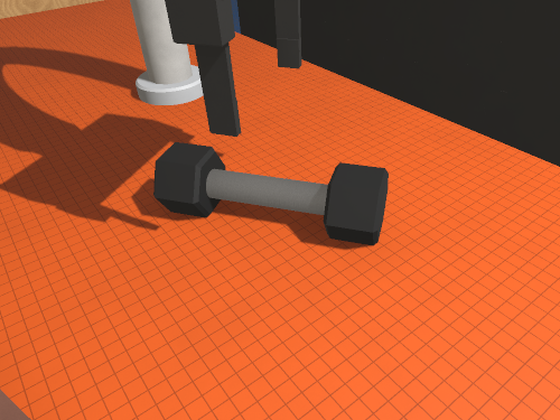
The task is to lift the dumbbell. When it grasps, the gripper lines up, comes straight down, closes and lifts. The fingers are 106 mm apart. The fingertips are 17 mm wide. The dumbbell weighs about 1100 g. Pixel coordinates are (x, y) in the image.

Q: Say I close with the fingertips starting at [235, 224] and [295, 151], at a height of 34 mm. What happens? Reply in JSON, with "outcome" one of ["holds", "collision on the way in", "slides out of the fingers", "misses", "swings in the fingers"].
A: {"outcome": "slides out of the fingers"}
